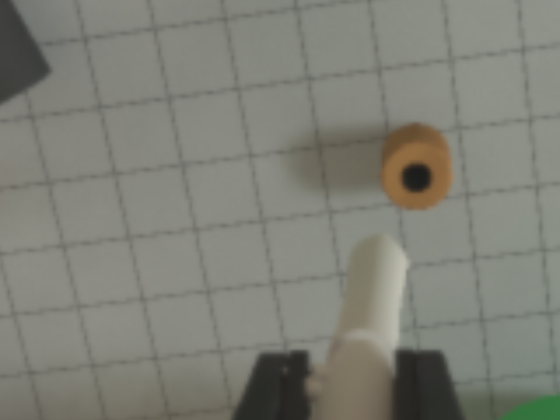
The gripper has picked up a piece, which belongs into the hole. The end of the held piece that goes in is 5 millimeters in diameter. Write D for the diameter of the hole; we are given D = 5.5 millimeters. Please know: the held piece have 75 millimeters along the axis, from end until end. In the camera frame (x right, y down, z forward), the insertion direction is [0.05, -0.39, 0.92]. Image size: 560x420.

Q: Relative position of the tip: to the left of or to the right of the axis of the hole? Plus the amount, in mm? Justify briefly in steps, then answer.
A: Tip at (380, 248), hole at (416, 177)
Gap along the axis ≈ 29.8 mm
Pushed straight in, it lands at (382, 184)
Its miss has a component of 33.9 px to the left
Scale that way ≈ 5.87 px/mm
Offset = 33.9 / 5.87 = 5.8 mm
Answer: 5.8 mm left
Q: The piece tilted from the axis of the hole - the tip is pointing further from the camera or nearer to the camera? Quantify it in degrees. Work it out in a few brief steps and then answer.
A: Tip at (380, 248)
50 mm back along its center line: (359, 378)
If it were straight, that would be at (373, 406)
The difference has a component of 27.8 px nearer to the camera
At about 7.63 px/mm, that's 27.8 / 7.63 = 3.6 mm
Its tail end leans asin(3.6 / 50) = 4° that way, so its tip points further from the camera
Answer: 4° further
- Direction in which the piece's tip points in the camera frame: [0.08, -0.32, 0.94]
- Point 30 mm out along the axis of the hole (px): (418, 242)
